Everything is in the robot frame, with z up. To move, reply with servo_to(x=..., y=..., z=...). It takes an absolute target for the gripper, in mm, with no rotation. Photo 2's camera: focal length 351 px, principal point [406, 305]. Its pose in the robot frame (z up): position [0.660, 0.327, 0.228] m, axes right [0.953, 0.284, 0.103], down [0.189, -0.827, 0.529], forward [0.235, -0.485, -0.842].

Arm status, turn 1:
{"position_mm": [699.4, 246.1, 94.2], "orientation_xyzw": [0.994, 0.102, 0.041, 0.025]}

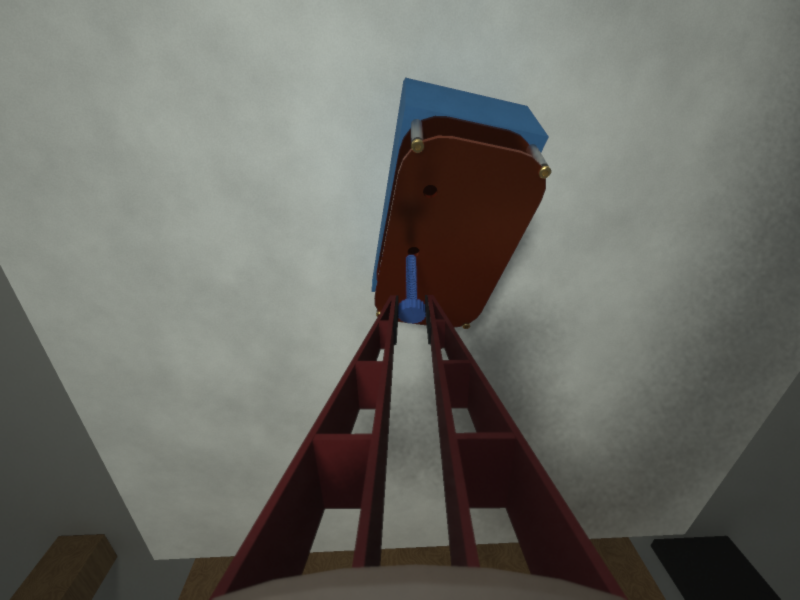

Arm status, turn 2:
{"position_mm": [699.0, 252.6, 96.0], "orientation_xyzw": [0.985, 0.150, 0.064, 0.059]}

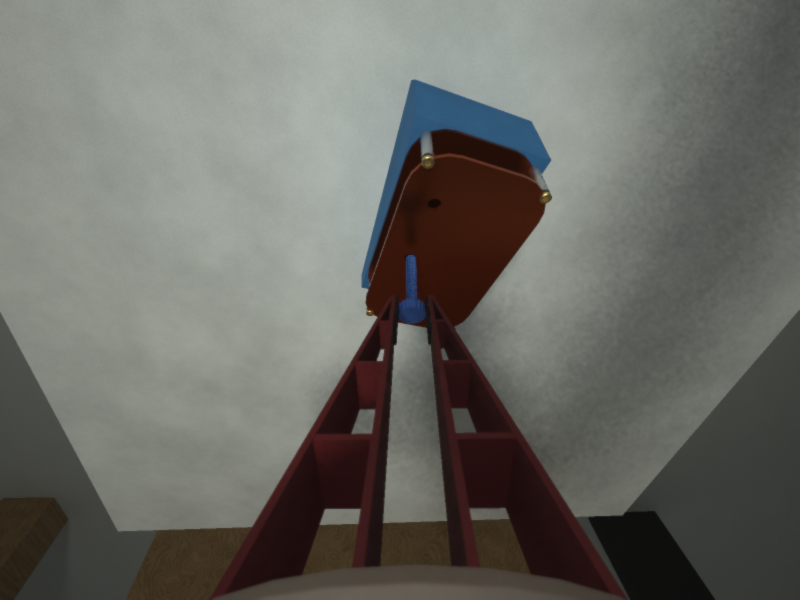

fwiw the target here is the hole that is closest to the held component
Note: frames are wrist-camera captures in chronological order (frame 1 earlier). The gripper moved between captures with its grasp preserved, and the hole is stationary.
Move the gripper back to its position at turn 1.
servo_to(x=699.4, y=246.1, z=94.2)
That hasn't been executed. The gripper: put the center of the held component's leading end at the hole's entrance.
servo_to(x=700.7, y=249.3, z=88.4)
